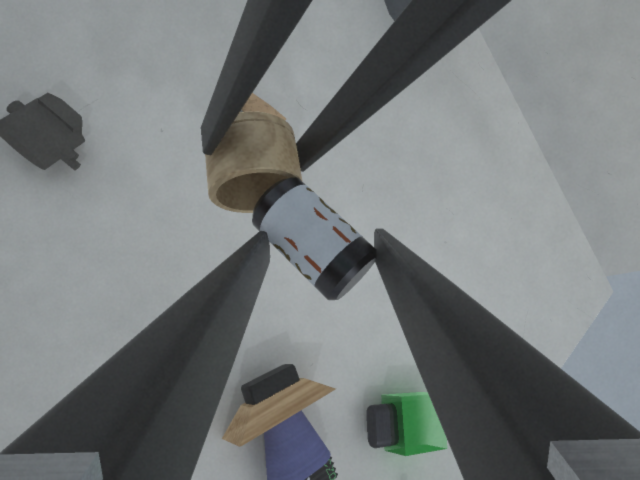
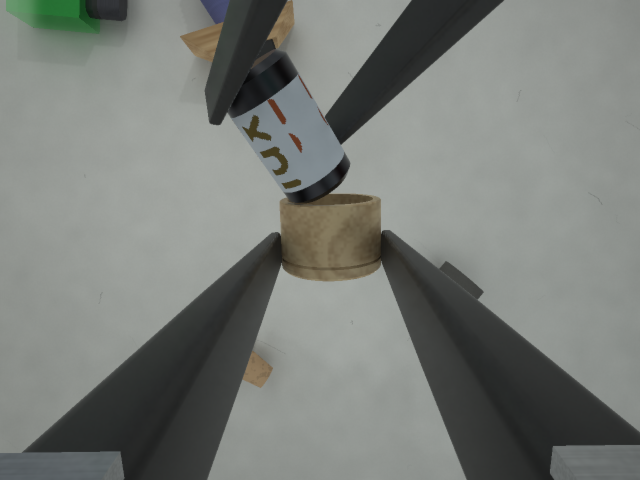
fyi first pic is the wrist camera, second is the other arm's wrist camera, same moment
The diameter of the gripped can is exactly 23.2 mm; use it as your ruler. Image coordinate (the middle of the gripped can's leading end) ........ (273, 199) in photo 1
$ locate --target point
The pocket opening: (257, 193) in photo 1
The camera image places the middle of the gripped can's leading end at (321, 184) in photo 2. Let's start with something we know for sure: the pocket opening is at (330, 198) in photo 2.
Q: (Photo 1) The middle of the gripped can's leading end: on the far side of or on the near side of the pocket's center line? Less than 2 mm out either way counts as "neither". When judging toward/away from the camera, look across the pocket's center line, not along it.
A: near side
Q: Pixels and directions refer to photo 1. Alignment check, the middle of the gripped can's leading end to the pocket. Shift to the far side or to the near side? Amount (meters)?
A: far side, 0.0045 m
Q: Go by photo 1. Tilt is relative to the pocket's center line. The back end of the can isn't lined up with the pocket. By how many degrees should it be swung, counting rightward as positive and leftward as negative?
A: -35°
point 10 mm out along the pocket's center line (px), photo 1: (260, 217)
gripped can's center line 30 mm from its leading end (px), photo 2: (269, 102)
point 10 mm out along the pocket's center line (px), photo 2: (329, 169)
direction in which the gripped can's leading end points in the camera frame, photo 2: [0.50, 0.73, 0.46]
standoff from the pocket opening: 0.0056 m
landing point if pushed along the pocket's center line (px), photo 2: (322, 201)
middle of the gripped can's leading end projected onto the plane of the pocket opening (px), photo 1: (271, 185)
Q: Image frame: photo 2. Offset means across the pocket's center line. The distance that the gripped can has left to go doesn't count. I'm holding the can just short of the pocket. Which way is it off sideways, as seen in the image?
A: Left.
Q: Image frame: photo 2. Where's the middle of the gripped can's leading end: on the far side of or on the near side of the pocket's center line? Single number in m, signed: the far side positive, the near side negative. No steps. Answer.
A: -0.0066
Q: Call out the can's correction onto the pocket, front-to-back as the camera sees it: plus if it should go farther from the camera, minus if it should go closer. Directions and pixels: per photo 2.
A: +6.6 mm
